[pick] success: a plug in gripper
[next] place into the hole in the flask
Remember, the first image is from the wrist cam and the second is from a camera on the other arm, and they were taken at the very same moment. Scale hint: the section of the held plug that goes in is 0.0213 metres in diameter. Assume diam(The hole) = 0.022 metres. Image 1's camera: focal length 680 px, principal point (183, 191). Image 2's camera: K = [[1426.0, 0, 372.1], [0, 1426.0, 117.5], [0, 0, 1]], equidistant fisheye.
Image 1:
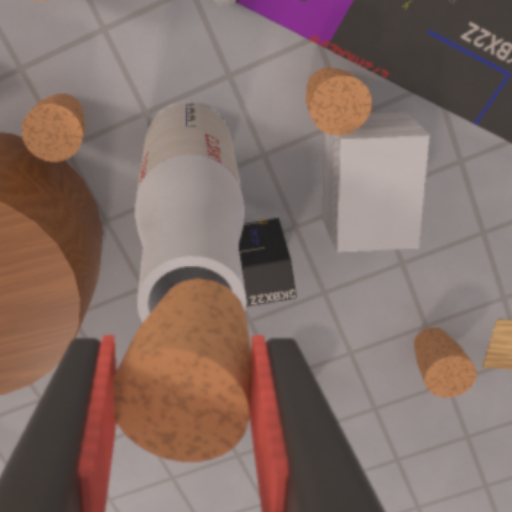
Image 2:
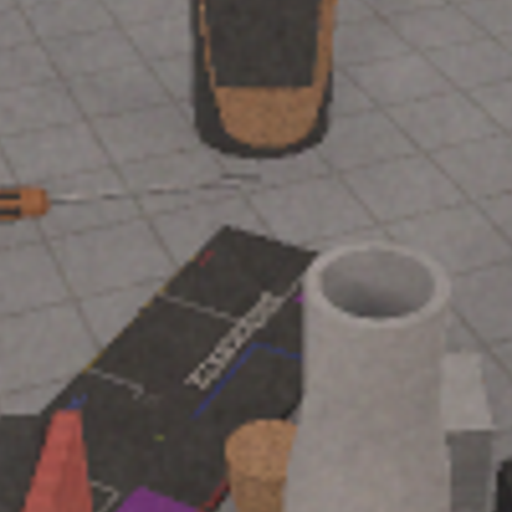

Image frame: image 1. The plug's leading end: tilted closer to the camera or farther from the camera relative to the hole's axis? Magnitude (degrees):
Closer, 0.1 degrees

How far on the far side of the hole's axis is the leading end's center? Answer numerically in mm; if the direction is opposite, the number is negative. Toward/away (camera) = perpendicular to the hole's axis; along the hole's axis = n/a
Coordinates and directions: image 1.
-20.1

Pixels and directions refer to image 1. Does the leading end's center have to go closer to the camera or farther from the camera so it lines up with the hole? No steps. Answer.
Farther

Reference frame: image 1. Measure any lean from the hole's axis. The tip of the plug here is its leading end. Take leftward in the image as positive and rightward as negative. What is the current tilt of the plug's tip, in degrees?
-10.6°

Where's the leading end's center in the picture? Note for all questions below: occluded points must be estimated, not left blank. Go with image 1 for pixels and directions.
(203, 316)

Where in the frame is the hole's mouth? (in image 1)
(191, 304)

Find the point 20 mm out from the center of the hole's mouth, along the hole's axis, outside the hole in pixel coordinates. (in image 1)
(192, 353)

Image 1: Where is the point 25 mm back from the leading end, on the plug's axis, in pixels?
(178, 405)

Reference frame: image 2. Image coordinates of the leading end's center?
(268, 115)

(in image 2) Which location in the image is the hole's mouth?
(377, 283)

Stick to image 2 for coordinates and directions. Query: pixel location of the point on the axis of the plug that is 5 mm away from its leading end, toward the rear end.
(268, 93)

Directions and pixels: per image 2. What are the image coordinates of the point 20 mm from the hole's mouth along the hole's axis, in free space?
(380, 194)

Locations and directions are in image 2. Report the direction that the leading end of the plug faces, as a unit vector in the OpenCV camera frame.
[-0.04, 0.76, 0.65]

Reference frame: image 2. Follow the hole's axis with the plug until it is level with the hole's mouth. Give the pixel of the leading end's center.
(269, 276)

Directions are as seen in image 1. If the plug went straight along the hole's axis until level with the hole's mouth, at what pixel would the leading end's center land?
(199, 232)
